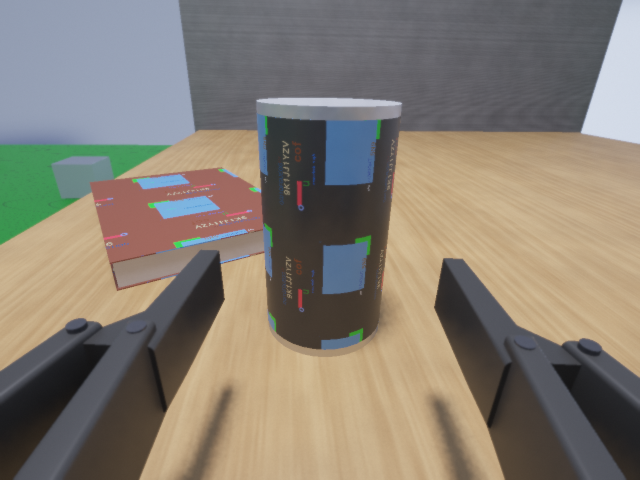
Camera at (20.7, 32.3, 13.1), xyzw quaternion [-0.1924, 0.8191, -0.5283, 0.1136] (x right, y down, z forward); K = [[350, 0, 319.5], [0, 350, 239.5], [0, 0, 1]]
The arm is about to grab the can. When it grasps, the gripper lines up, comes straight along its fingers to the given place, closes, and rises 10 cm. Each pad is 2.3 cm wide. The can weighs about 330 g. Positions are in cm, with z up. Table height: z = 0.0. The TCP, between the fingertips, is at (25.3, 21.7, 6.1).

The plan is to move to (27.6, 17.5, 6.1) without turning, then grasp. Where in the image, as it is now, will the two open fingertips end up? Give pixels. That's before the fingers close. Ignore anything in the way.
(241, 228) and (405, 233)

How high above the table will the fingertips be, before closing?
6.1 cm

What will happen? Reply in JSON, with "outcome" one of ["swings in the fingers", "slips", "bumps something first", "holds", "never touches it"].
{"outcome": "holds"}

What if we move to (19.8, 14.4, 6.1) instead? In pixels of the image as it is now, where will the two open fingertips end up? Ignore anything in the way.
(406, 235) and (576, 241)

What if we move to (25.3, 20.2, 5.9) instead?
(246, 264) and (443, 271)

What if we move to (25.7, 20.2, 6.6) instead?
(237, 248) and (435, 254)
